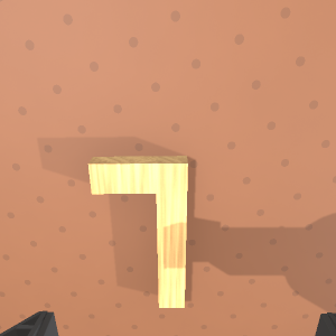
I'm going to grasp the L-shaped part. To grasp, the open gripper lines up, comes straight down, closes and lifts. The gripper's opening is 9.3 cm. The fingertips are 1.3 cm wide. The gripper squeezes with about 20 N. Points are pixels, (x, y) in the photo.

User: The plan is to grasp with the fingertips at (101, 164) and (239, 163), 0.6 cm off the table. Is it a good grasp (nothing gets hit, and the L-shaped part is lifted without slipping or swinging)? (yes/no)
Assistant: no
